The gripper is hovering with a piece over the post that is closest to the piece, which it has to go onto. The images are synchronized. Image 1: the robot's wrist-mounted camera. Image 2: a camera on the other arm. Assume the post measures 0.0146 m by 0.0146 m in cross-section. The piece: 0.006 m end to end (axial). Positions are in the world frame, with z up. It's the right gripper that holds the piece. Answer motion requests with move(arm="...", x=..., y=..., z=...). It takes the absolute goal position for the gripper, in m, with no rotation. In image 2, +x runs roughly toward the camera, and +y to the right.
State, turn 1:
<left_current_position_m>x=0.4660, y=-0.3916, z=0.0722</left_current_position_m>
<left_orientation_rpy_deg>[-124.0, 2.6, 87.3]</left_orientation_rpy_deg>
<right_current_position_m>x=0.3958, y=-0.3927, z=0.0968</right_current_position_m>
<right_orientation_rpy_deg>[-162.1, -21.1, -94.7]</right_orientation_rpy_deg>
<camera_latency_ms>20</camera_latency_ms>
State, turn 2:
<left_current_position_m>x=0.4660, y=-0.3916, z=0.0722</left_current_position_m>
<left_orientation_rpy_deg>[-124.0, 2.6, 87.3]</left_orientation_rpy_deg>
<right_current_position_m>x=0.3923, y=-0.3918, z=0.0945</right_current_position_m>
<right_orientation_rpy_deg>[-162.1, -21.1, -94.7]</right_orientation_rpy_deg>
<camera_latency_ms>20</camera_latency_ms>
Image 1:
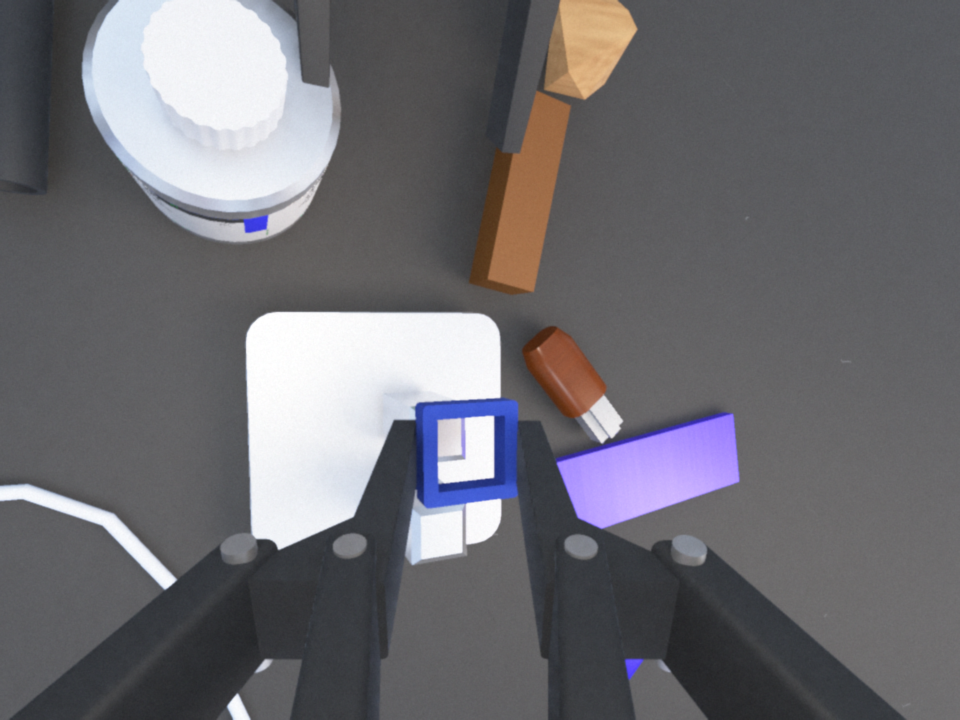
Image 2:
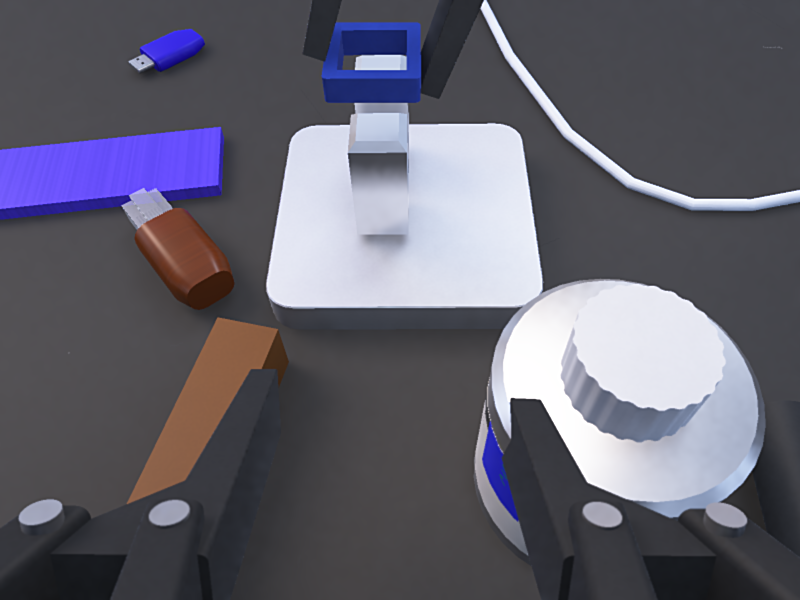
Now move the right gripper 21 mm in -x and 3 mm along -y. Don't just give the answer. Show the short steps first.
Now at x=0.3923, y=-0.3918, z=0.0945
Move by x=-0.0210, y=-0.0030, z=0.0000
x: 0.3923 - 0.0210 = 0.3713
y: -0.3918 - 0.0030 = -0.3948
z: 0.0945 + 0.0000 = 0.0945
Answer: move(arm="right", x=0.3713, y=-0.3948, z=0.0945)
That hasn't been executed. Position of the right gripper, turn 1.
x=0.3958, y=-0.3927, z=0.0968
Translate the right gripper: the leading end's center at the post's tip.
move(arm="right", x=0.3923, y=-0.3918, z=0.0794)
